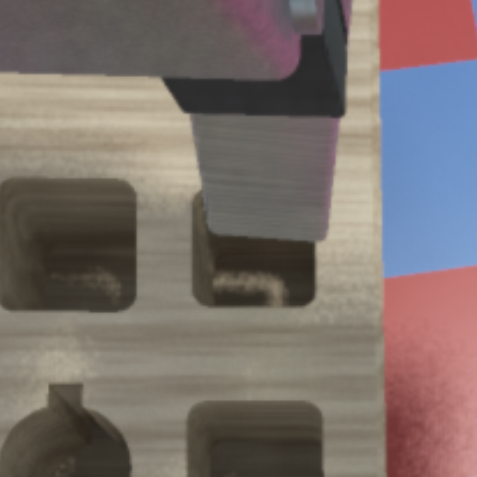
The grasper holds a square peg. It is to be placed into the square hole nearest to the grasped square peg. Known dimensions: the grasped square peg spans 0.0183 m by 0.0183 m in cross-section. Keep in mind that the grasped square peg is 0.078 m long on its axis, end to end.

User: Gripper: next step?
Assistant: Tilt the square peg's rear end 3.2 degrees left and 2.4 degrees away from the camera, pivoting on its leading end. Turn it 2.5 degrees counterclockwise, as seen from its rear end. Move the square peg 4.6 mm left and 2.1 mm towards the camera. Then slide it straight in.
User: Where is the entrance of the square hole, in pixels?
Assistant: (254, 246)
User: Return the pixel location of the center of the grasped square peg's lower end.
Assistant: (270, 182)
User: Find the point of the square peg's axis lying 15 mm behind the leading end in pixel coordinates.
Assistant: (269, 140)
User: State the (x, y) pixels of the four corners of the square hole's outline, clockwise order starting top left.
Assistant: (192, 186), (314, 188), (316, 306), (192, 305)
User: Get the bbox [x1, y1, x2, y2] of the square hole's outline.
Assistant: [192, 186, 316, 306]
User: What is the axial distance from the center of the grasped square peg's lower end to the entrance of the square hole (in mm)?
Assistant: 19.1 mm
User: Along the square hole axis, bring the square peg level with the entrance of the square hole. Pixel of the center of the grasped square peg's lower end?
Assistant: (278, 230)
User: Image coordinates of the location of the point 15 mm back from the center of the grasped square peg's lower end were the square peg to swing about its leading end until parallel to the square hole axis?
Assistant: (262, 137)
